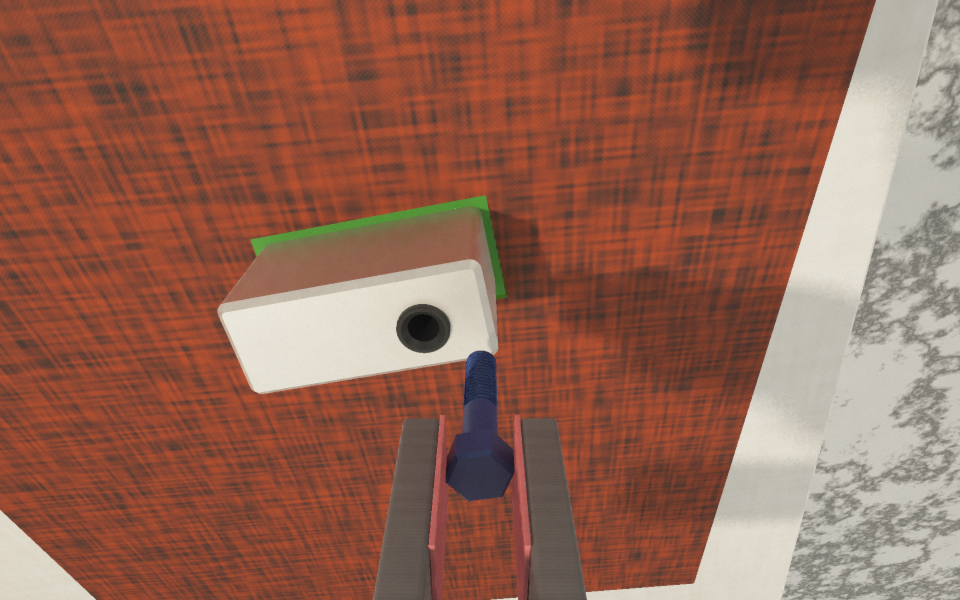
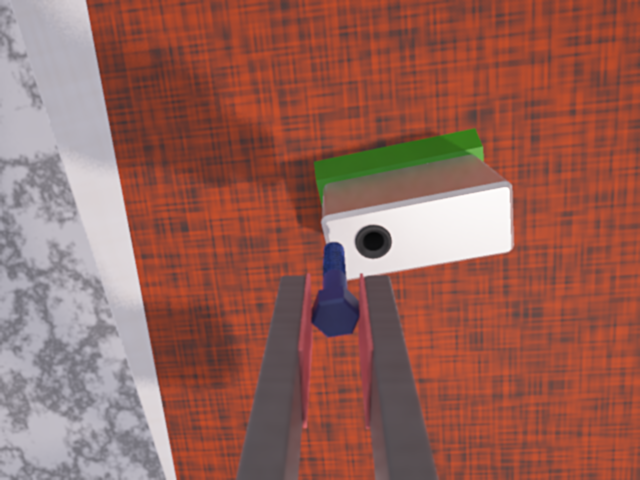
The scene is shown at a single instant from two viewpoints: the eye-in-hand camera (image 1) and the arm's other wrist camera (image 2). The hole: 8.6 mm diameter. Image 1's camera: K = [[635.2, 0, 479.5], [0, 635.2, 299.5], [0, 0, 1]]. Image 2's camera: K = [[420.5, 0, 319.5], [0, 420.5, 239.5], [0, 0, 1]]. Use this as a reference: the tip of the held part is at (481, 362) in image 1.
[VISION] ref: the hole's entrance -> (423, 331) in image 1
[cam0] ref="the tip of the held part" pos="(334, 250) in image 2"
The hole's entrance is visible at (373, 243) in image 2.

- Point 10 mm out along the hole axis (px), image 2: (376, 255)
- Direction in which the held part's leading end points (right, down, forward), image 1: [0.01, -0.46, 0.89]
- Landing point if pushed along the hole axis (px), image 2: (334, 237)
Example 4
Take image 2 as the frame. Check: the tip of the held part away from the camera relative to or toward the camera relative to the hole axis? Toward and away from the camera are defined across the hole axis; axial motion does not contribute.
Toward
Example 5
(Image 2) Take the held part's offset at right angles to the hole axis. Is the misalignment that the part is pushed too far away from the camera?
No
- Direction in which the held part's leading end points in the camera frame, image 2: [0.02, -0.44, 0.90]
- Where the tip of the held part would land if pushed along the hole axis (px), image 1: (480, 339)
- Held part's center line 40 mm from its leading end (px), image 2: (335, 316)
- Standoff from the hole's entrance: 11 mm
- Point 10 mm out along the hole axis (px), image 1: (419, 351)
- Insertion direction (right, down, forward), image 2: [0.03, -0.43, 0.90]
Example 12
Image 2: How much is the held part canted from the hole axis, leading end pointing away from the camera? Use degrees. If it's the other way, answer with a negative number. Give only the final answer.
-1
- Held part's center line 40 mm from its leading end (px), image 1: (479, 472)
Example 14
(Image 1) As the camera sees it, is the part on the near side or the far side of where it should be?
the far side
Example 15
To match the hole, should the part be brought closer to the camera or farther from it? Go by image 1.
Closer
